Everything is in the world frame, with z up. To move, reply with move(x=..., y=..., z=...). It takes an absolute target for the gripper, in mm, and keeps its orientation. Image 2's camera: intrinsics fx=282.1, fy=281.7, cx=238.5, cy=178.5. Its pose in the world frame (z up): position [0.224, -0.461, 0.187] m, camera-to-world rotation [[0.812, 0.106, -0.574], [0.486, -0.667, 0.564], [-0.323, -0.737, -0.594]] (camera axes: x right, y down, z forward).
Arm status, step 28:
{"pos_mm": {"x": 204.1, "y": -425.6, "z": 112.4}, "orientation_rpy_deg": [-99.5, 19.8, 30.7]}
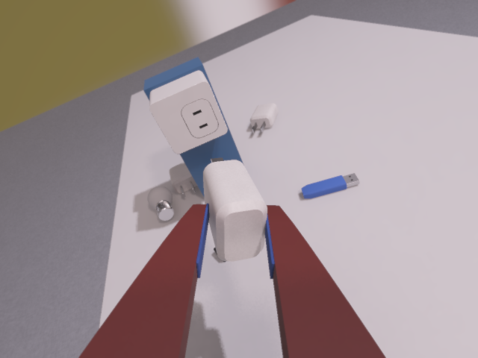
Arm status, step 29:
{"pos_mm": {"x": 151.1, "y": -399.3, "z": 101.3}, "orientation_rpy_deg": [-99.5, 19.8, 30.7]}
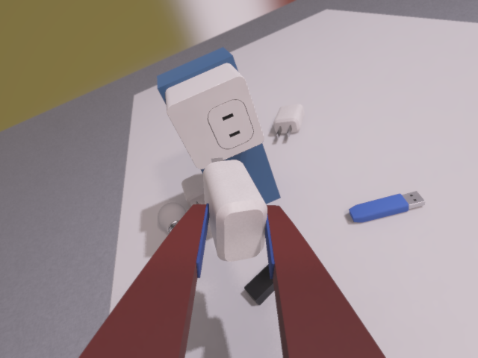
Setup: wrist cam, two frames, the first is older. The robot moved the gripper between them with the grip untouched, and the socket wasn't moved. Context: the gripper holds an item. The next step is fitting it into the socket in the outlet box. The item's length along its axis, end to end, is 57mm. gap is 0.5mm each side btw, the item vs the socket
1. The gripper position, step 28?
{"x": 204.1, "y": -425.6, "z": 112.4}
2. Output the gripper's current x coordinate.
151.1
